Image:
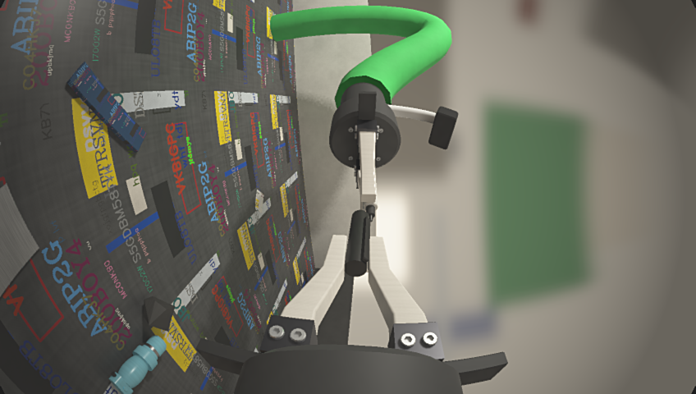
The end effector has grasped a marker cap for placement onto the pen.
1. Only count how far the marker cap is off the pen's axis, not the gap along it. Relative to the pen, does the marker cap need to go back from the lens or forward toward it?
Back from the lens, 10 mm.
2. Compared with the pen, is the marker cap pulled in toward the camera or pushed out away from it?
Pulled in
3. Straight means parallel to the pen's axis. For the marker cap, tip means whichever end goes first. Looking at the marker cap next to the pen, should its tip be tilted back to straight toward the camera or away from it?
Its tip should be tilted back toward the camera.
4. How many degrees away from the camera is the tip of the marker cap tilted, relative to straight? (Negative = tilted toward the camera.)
19.3°
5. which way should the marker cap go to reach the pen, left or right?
right
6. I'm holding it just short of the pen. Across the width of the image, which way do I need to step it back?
To the right.
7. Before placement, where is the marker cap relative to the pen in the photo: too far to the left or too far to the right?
It's too far to the left.
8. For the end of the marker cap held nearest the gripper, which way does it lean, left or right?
left
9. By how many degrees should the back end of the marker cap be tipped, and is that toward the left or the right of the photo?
2.6°, toward the right.
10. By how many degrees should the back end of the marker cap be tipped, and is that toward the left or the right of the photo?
2.6°, toward the right.
